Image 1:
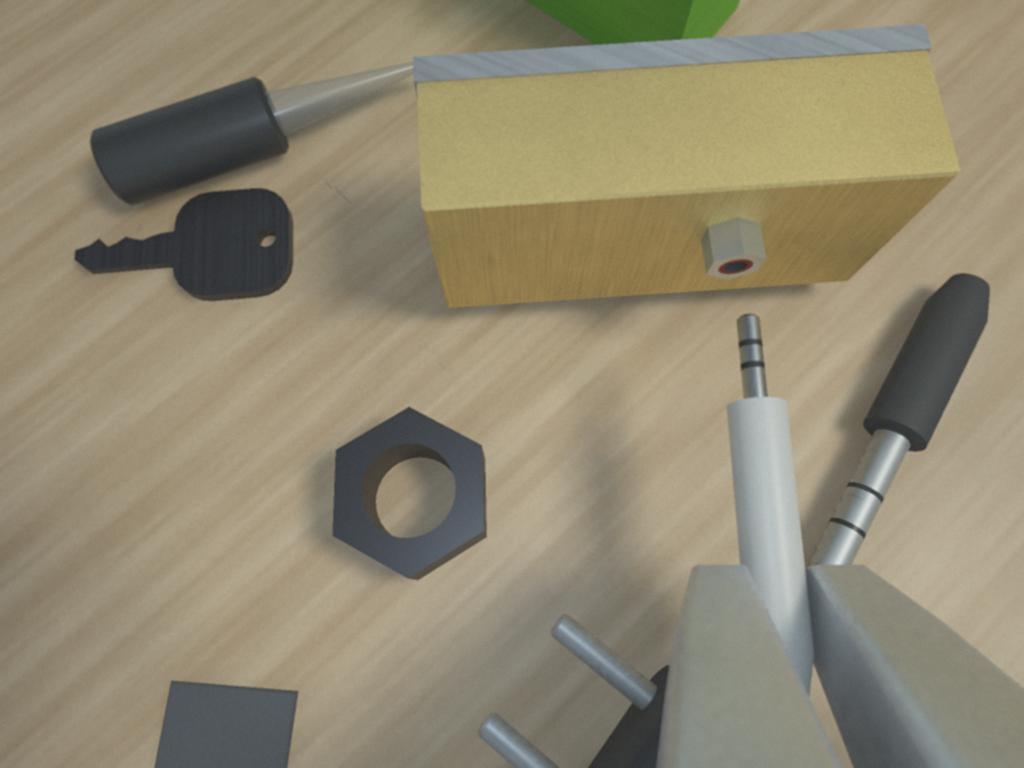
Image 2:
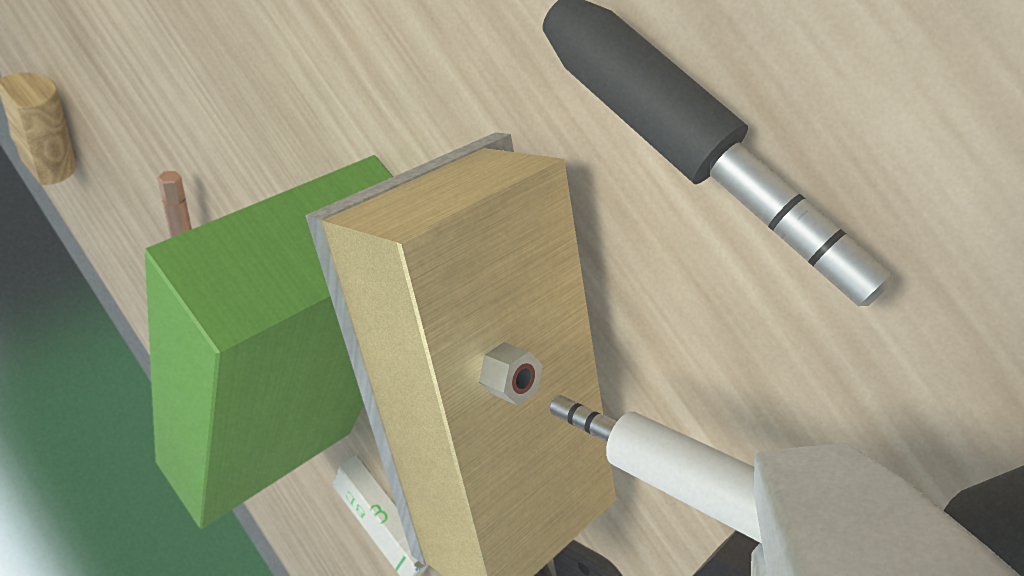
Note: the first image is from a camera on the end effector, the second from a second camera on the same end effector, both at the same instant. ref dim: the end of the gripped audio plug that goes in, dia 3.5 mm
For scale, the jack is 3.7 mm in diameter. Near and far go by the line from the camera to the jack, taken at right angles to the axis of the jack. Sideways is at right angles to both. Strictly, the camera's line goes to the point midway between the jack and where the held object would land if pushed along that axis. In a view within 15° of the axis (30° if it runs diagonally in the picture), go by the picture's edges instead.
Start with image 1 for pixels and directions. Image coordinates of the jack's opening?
[735, 266]

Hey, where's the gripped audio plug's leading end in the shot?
[747, 316]

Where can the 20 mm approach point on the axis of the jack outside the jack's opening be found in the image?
[755, 386]

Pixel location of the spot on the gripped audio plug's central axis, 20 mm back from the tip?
[760, 444]

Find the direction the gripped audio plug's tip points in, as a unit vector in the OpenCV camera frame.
[0.00, -0.96, 0.28]

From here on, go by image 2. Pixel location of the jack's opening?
[523, 378]

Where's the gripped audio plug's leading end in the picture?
[555, 403]

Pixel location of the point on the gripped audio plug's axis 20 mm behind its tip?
[657, 454]

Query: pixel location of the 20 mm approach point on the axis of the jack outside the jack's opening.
[615, 416]

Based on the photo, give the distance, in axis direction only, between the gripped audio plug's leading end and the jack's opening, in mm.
9.4

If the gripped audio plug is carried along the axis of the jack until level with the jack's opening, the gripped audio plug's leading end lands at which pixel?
[514, 386]

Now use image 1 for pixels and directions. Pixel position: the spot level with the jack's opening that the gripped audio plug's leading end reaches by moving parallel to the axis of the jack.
[738, 260]

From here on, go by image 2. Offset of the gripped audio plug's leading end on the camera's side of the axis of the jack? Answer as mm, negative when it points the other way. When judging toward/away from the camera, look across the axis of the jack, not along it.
1.4

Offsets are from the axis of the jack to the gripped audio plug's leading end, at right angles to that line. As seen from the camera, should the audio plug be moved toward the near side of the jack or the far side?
far

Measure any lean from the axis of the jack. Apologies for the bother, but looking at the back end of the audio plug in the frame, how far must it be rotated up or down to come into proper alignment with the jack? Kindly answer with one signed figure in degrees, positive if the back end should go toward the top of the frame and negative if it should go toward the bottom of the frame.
+3°

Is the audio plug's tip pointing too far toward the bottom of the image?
No

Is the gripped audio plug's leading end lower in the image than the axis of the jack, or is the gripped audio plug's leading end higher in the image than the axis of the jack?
lower

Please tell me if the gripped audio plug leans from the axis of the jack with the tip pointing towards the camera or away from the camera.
towards

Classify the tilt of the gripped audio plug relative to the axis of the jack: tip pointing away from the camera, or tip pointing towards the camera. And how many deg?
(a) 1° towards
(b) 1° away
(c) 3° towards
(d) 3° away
c
